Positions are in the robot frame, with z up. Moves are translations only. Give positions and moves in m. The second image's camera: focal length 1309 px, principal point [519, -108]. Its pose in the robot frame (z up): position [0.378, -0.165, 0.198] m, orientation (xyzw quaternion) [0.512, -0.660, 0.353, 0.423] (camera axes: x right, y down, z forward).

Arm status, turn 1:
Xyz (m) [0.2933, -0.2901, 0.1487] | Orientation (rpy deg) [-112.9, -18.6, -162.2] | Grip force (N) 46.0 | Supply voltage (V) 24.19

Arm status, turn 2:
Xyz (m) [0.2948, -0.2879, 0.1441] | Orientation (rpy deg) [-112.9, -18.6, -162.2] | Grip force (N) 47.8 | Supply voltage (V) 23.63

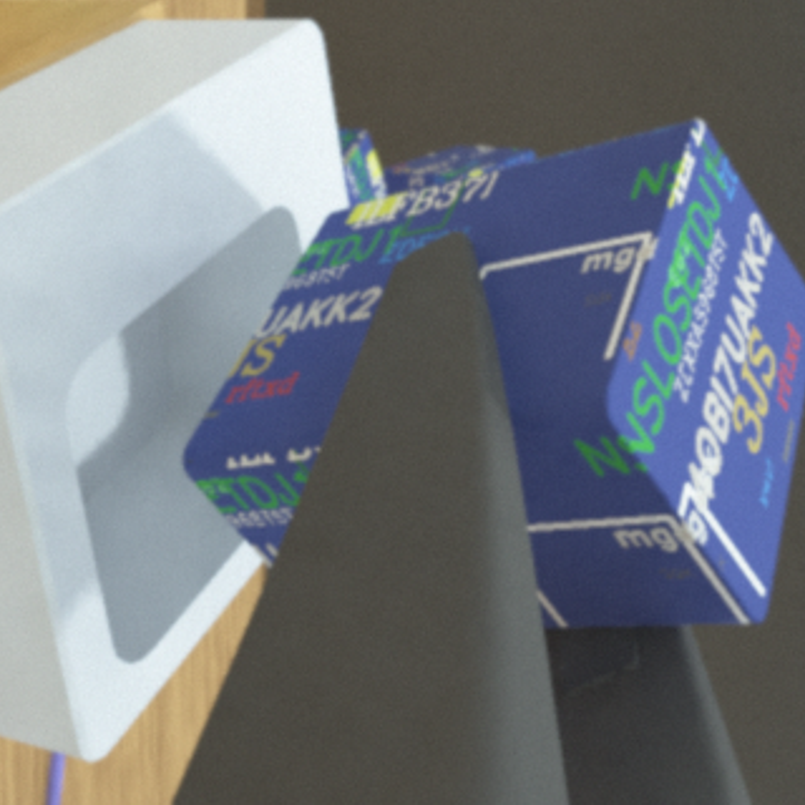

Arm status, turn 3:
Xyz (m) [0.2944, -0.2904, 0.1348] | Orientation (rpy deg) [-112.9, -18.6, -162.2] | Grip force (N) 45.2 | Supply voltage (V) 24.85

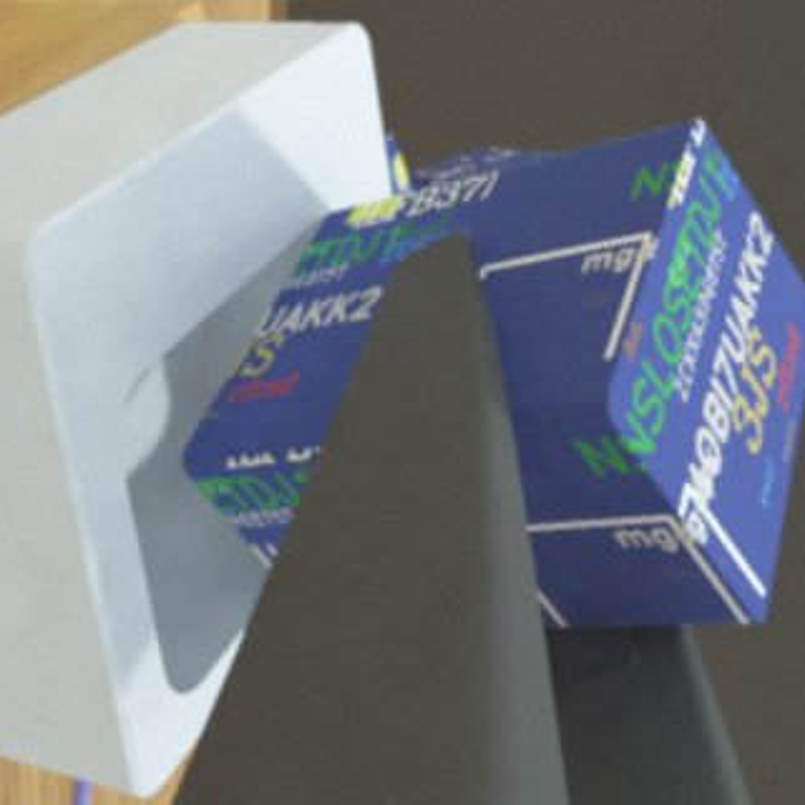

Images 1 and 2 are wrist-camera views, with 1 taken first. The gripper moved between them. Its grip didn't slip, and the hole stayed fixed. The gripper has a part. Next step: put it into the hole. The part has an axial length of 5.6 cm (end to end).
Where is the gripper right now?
[0.2944, -0.2904, 0.1348]
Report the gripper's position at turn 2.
[0.2948, -0.2879, 0.1441]
